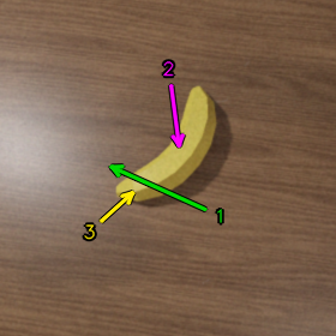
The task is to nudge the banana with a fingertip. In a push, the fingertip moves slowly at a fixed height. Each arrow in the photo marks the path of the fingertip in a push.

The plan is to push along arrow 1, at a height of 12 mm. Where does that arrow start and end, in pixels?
From [205, 209] to [111, 166]

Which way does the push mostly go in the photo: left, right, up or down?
left

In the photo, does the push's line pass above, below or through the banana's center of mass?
Below it

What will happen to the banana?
It slides, and turns clockwise by about 30° (seen from above).
